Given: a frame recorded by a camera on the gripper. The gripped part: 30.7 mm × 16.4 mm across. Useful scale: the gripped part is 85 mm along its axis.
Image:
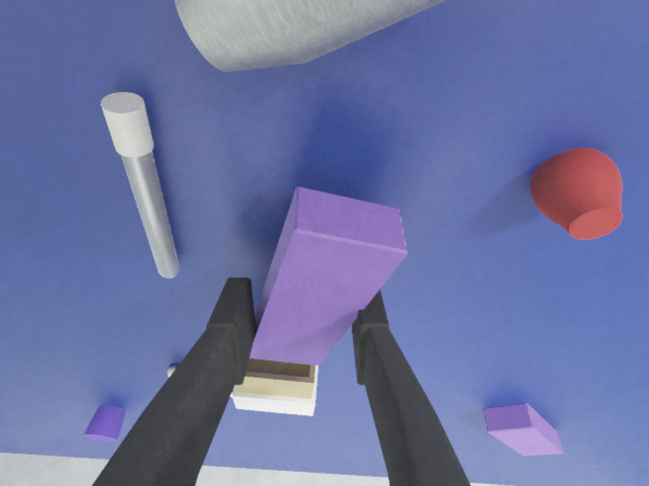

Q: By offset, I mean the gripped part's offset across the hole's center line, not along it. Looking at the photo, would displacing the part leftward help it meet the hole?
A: Yes
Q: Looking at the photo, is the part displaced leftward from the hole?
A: No
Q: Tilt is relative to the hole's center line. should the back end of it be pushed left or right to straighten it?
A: left
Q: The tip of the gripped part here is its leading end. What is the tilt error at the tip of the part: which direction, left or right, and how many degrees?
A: Left, 12°
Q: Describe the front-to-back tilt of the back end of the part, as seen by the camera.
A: Leaning toward the camera
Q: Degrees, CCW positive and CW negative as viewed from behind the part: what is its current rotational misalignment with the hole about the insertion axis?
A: 4°
